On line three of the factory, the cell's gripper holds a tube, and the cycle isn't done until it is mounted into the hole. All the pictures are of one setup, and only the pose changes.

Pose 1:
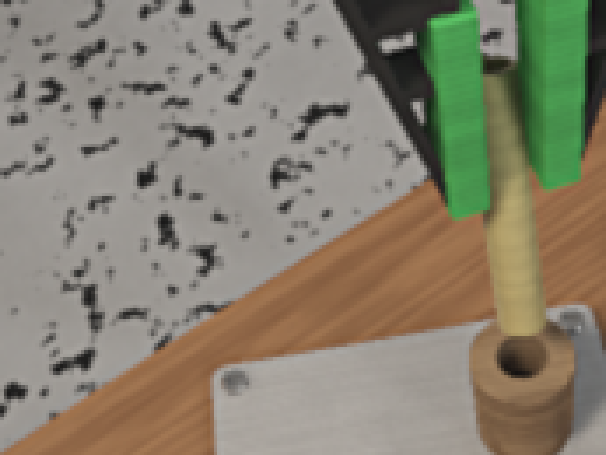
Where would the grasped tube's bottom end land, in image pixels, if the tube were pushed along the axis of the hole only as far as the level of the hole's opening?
[525, 367]

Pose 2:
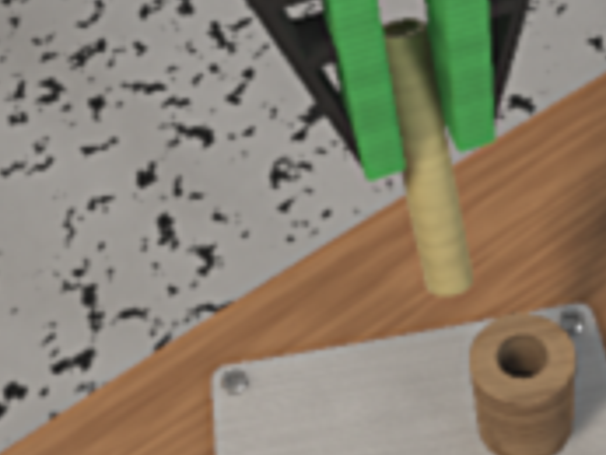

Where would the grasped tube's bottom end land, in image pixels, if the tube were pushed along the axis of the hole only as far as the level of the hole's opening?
[457, 338]

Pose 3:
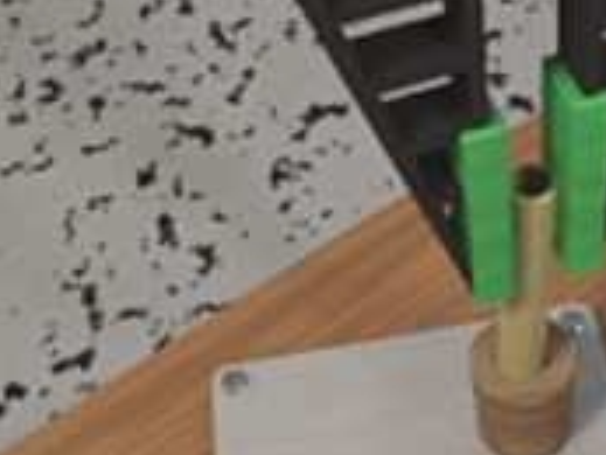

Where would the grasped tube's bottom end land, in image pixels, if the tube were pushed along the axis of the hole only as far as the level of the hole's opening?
[520, 362]

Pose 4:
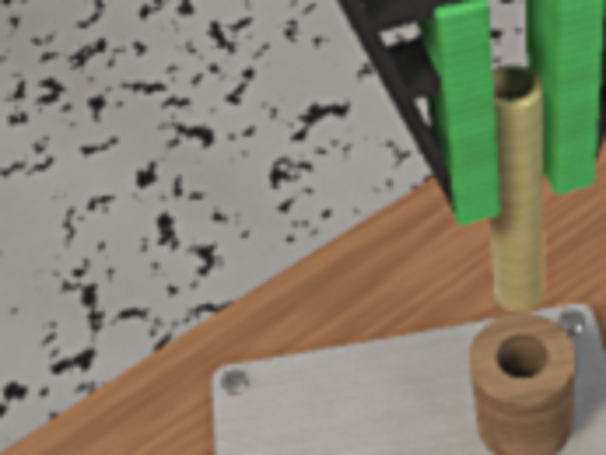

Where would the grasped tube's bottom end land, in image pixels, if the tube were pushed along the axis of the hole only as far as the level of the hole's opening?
[522, 356]

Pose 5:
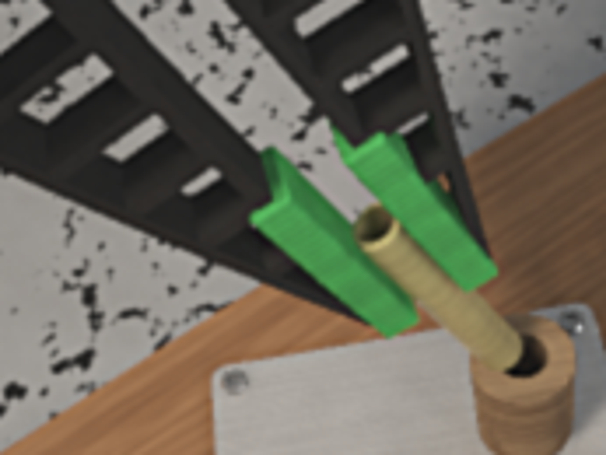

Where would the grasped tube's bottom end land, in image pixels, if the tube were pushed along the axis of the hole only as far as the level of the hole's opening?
[501, 355]

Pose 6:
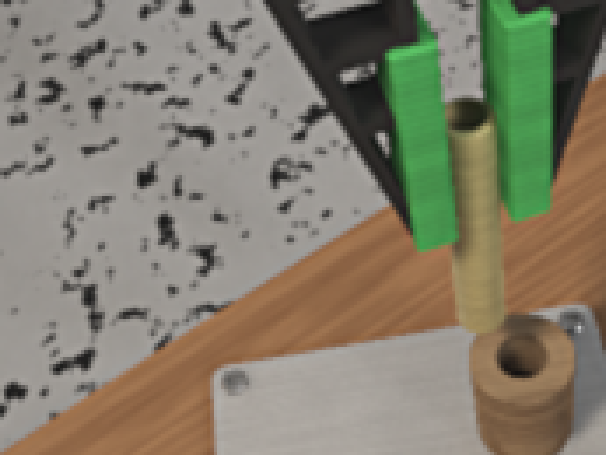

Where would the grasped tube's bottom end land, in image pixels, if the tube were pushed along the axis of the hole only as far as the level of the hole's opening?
[486, 356]

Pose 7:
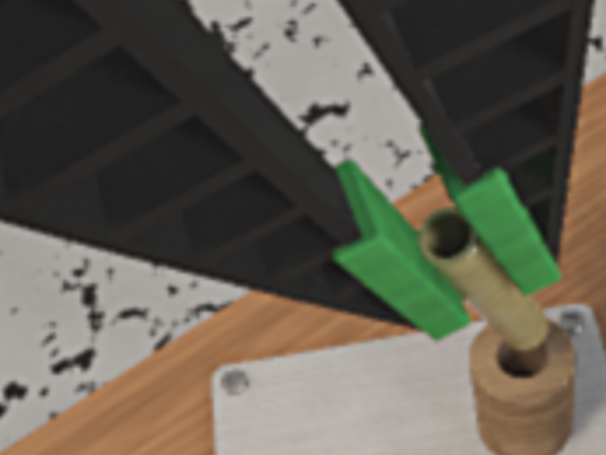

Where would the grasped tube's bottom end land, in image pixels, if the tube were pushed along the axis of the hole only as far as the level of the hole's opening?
[526, 364]

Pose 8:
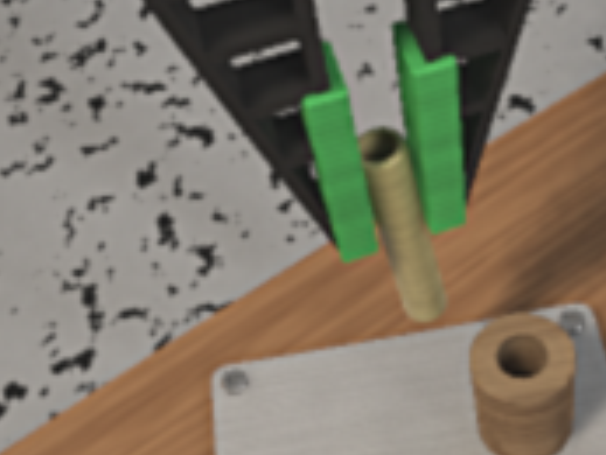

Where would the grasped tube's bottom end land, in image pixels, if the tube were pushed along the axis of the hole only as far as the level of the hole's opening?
[426, 308]
